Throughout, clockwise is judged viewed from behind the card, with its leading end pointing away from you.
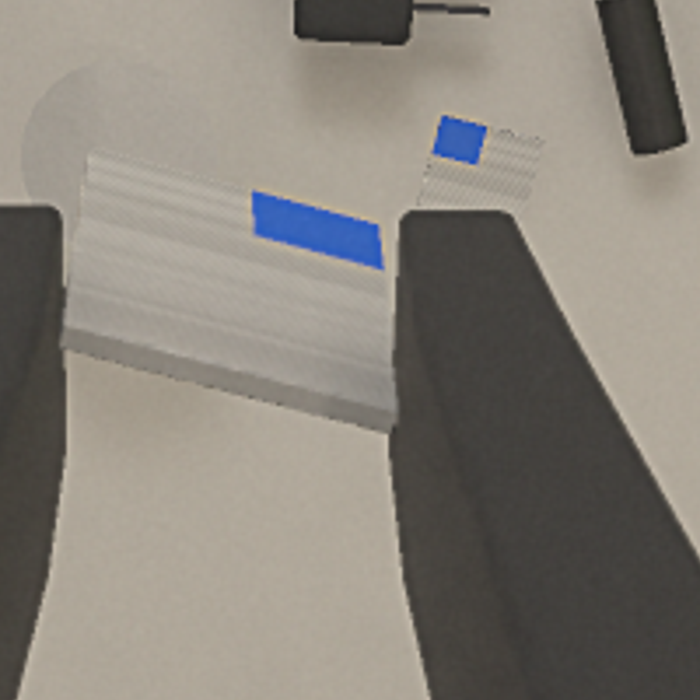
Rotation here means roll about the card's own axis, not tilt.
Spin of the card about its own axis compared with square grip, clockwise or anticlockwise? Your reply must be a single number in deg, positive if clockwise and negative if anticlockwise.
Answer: 15.6
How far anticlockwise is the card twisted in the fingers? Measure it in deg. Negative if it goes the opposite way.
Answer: -15.6
